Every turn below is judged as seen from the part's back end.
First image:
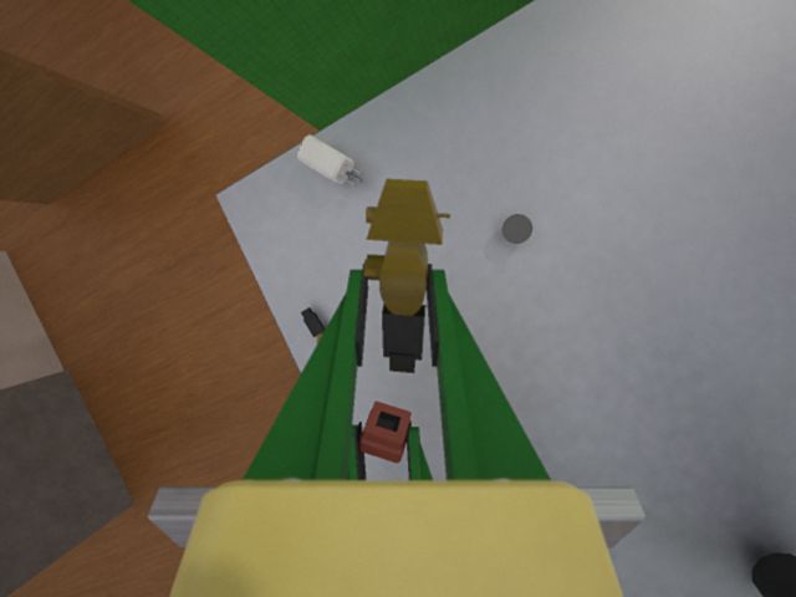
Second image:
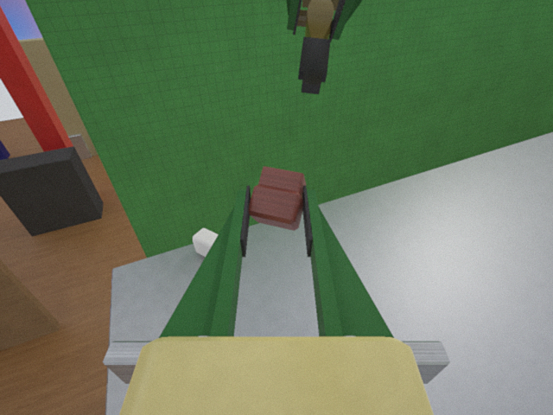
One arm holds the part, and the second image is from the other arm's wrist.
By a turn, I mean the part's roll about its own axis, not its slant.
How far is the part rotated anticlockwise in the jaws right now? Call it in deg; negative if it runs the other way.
-6
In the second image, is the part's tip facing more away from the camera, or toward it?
Toward
